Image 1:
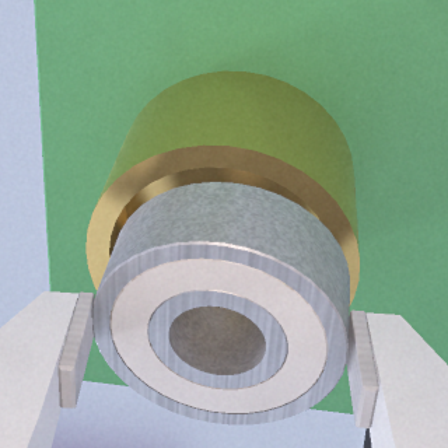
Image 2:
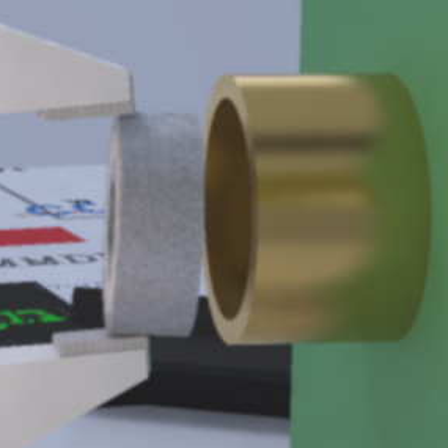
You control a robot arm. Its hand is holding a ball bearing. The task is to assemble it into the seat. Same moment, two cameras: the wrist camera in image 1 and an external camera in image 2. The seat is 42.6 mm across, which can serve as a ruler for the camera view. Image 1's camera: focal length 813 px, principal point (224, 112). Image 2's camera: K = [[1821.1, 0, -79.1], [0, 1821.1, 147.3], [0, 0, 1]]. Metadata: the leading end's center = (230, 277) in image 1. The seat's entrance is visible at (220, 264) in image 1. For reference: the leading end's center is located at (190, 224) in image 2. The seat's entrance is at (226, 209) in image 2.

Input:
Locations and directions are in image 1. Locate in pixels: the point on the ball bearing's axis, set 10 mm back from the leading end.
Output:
(221, 319)
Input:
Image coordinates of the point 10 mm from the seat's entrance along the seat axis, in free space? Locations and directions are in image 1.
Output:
(214, 300)
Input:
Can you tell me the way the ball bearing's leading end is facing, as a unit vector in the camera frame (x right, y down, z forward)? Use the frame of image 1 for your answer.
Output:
[0.15, -0.53, 0.83]
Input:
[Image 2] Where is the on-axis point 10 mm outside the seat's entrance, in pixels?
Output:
(174, 209)
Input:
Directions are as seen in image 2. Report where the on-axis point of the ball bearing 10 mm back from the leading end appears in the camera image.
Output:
(137, 222)
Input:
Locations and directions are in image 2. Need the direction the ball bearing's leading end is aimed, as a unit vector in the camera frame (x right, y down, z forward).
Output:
[1.00, 0.04, -0.03]
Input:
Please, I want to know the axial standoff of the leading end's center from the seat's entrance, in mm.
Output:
7.6 mm
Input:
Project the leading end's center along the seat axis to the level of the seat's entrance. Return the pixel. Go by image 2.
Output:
(230, 224)
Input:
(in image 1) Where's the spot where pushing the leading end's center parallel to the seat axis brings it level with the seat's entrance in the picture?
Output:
(234, 251)
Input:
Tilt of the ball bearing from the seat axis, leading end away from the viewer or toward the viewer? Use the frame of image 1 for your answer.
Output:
toward
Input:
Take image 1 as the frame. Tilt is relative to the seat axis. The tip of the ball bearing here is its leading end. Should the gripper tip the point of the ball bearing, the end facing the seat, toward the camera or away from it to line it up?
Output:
Away from it
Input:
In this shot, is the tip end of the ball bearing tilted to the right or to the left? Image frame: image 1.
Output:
It's tilted to the right.
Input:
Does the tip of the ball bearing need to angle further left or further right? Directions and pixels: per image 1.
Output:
Further left
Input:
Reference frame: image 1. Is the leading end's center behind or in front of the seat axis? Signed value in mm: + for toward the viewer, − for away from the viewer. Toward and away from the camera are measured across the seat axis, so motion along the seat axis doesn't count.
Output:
3.6
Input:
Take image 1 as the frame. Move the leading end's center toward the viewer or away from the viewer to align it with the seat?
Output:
away
